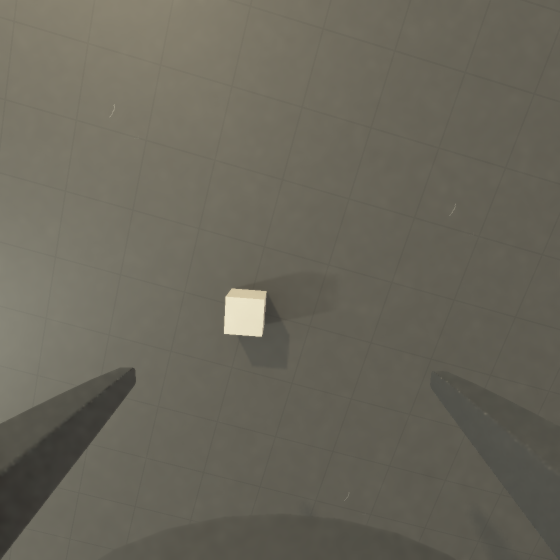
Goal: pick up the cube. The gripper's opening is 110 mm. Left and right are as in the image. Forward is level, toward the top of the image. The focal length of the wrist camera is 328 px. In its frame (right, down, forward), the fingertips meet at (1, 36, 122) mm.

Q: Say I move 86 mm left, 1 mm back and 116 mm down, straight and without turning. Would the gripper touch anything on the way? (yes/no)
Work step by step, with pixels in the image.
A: Path of the gripper's tip: (282, 376) to (164, 301)
Height above the table: 110 mm to -7 mm
After 113 mm, a finger hits the cube at (263, 308).
Answer: yes

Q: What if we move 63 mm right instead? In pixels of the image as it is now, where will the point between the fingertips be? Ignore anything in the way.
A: (452, 377)

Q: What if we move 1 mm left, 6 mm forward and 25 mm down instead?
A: (280, 336)
